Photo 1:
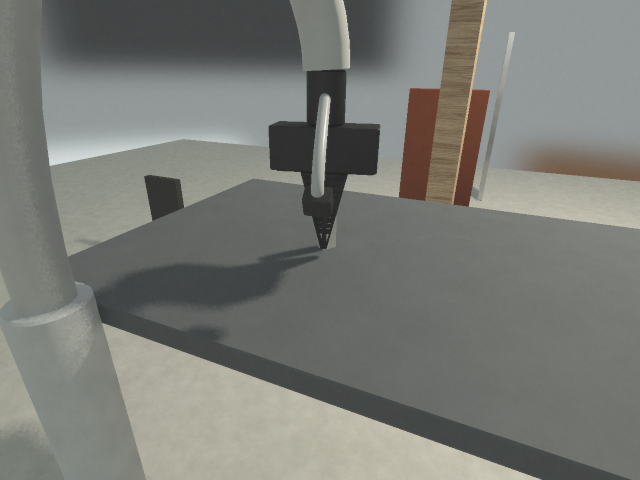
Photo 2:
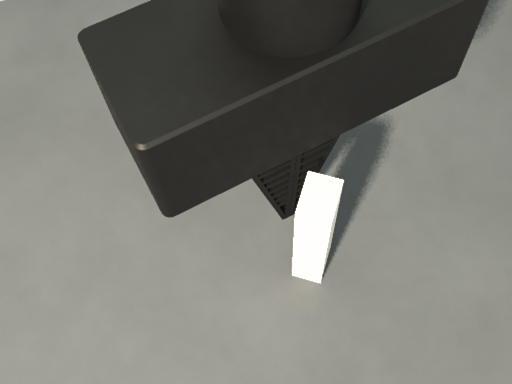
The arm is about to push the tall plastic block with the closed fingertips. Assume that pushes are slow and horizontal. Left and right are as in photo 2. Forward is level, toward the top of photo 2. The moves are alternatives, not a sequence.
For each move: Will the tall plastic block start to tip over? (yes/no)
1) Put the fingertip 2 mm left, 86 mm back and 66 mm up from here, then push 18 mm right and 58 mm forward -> yes
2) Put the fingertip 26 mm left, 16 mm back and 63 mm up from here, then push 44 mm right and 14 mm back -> yes
